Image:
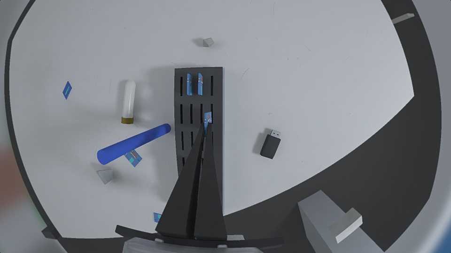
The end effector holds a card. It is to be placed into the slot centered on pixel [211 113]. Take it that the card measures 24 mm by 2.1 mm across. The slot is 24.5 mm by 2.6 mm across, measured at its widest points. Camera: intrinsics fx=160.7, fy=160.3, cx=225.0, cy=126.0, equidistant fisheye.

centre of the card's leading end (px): (210, 121)
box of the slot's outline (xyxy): [210, 103, 212, 123]
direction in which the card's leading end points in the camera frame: [0.07, -0.14, 0.99]

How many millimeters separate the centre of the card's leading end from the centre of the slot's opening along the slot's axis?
Unclear when looking along the axis: roughly 0 to 14 mm. A look from the side would help.
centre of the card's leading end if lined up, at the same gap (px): (211, 114)
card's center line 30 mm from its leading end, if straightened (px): (208, 125)
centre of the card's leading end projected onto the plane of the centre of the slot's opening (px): (211, 121)

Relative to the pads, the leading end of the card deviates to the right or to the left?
right

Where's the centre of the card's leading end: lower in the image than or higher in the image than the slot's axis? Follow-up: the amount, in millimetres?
lower, 9 mm

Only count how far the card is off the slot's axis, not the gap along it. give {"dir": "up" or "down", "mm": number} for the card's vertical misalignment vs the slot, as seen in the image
{"dir": "down", "mm": 9}
